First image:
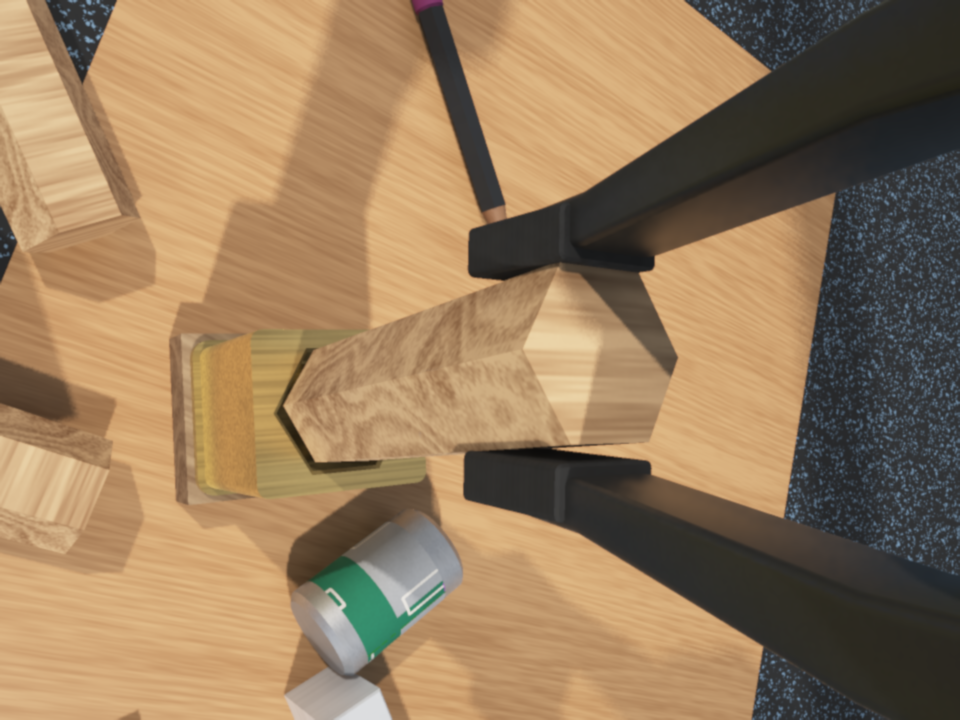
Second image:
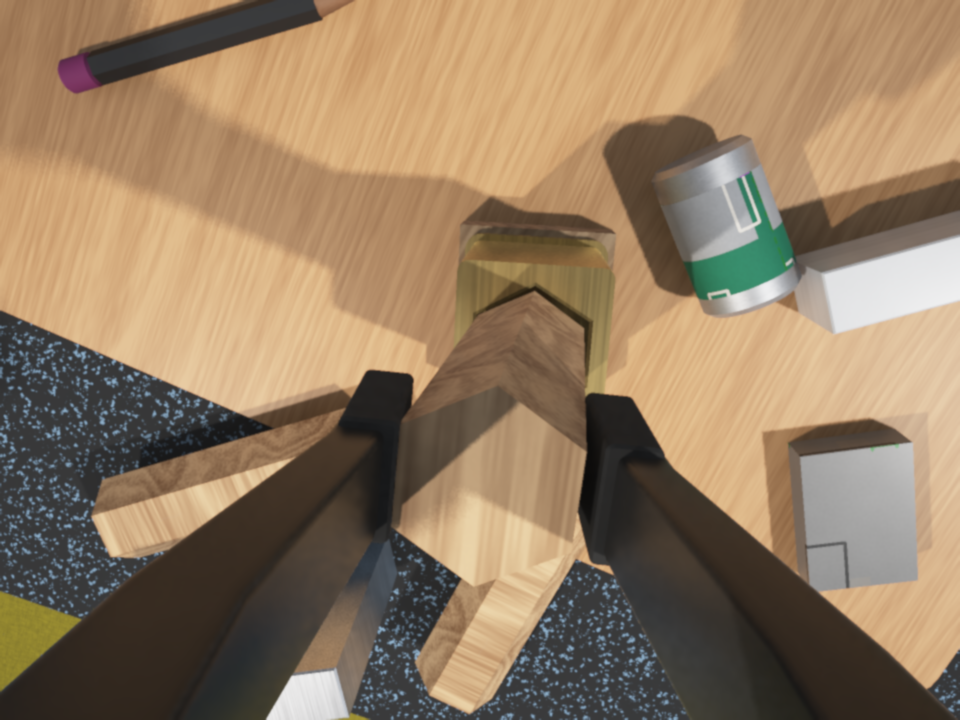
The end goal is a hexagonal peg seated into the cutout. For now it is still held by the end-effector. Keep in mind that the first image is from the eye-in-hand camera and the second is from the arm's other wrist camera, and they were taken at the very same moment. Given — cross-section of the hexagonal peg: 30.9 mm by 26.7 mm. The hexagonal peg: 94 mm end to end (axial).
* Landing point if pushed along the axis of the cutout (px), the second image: (527, 350)
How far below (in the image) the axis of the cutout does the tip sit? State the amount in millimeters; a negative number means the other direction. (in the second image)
0.0
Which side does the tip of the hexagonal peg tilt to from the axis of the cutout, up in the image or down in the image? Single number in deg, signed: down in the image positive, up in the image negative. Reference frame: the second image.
1
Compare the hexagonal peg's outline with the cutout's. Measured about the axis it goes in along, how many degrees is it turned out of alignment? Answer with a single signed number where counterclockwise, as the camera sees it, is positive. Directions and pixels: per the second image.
-3 degrees
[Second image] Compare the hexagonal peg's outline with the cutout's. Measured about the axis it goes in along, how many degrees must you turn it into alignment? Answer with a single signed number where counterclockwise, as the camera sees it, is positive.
+3 degrees
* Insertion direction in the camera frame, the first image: [-0.54, 0.07, 0.84]
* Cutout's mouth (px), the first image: (343, 409)
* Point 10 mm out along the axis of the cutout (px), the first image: (360, 408)
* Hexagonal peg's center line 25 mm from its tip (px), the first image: (392, 396)
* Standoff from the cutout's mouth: 1.0 mm
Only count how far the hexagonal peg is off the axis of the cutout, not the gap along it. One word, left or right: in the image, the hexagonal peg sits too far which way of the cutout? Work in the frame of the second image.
left
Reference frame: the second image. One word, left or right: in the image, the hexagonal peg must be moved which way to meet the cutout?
right
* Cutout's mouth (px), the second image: (530, 350)
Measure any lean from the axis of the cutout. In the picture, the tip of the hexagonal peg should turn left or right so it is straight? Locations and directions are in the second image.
left
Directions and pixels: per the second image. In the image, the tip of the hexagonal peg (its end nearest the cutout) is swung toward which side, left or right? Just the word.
right
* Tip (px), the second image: (527, 351)
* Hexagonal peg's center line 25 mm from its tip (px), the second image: (520, 374)
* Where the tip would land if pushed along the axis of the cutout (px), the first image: (343, 405)
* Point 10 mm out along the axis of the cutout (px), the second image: (530, 360)
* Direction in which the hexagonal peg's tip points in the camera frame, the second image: [0.11, -0.23, 0.97]
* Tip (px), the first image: (344, 405)
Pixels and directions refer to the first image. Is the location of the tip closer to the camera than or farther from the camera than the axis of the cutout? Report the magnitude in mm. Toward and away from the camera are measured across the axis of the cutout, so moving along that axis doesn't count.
0.0 mm
